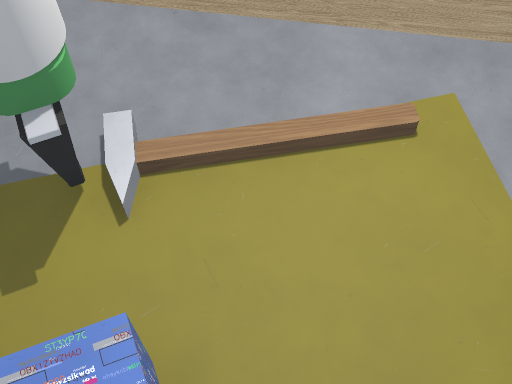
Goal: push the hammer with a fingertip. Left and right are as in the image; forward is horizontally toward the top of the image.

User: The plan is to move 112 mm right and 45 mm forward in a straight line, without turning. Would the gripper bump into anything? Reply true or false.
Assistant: true
